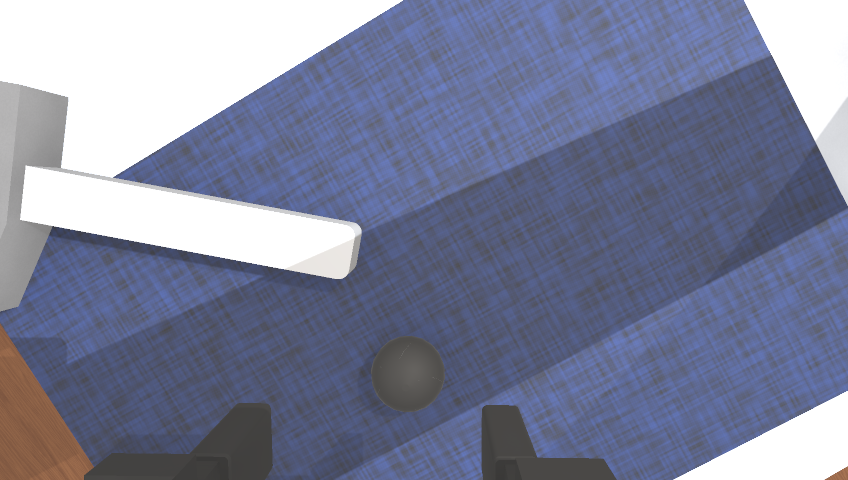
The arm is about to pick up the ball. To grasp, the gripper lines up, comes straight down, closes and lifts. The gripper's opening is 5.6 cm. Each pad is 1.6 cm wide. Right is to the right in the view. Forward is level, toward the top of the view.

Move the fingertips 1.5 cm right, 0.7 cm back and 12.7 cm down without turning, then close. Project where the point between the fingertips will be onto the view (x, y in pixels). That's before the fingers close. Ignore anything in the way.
[433, 330]

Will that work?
No.

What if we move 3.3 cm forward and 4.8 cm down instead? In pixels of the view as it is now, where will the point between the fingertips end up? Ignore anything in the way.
[391, 282]

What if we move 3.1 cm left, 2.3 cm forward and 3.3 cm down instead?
[294, 319]
